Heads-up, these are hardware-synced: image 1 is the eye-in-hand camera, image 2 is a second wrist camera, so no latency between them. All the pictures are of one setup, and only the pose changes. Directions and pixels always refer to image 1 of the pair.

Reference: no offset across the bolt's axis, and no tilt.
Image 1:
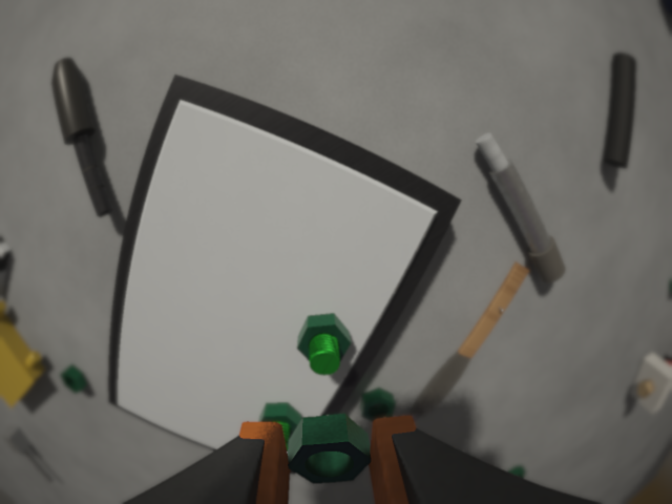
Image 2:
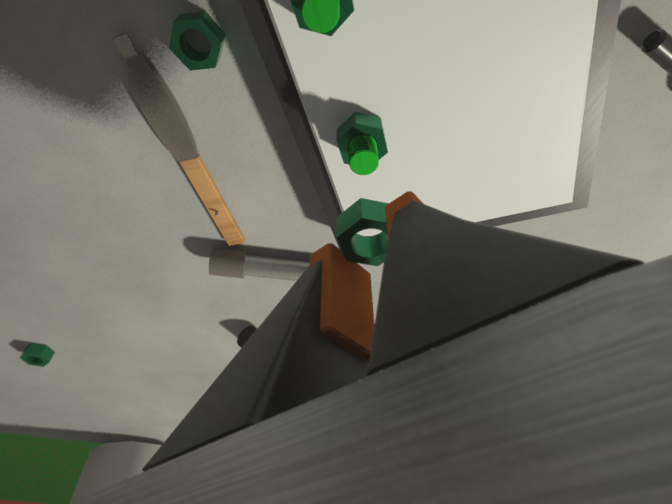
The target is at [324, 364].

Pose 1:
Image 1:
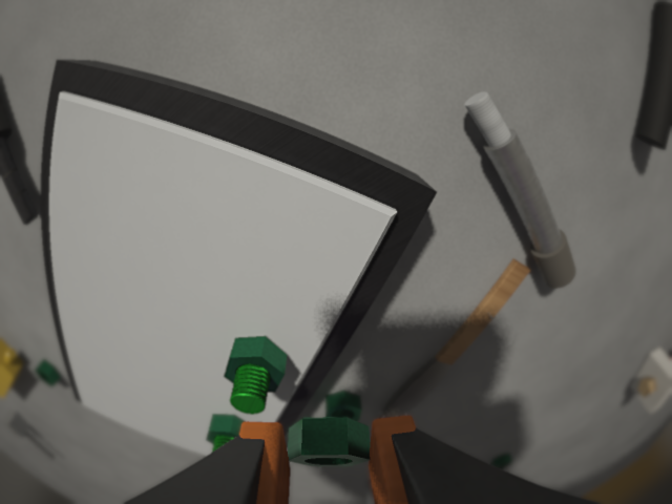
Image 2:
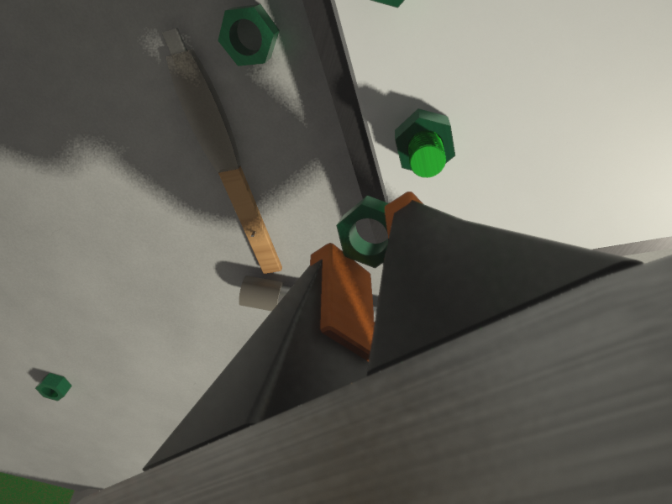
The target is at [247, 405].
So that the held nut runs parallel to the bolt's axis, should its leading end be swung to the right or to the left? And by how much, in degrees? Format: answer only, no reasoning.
right, 0.8°

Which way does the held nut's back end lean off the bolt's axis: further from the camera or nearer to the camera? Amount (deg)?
further, 14.5°

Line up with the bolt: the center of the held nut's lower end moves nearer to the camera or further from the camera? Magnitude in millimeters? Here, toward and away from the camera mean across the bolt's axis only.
further, 5.5 mm
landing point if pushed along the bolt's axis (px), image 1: [327, 398]
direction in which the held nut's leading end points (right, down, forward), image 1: [-0.01, -0.67, 0.74]

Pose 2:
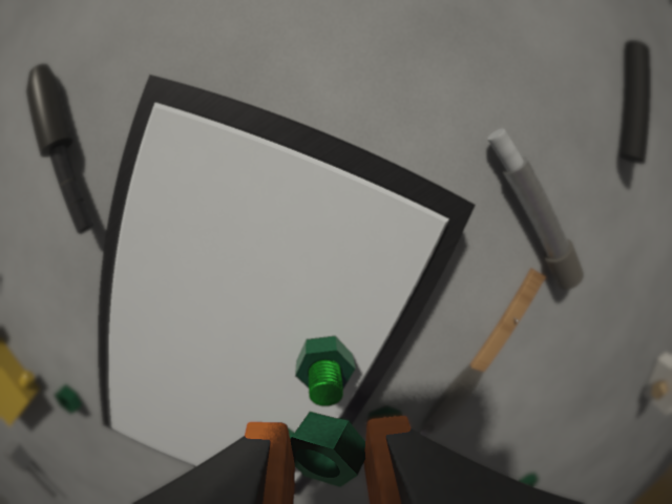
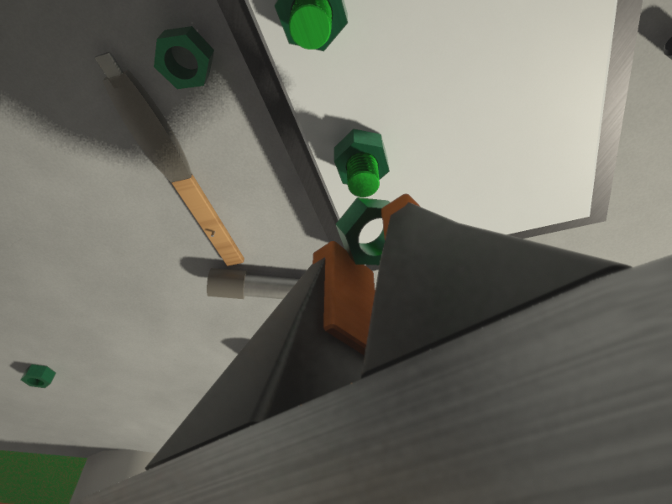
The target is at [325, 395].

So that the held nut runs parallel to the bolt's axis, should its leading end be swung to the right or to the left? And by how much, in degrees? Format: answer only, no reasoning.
left, 26.0°

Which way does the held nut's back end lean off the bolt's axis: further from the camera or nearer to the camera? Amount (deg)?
further, 2.6°

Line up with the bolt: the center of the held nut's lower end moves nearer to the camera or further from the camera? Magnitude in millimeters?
further, 1.1 mm
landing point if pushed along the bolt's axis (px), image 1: [330, 391]
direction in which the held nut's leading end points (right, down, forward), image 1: [0.39, -0.31, 0.87]
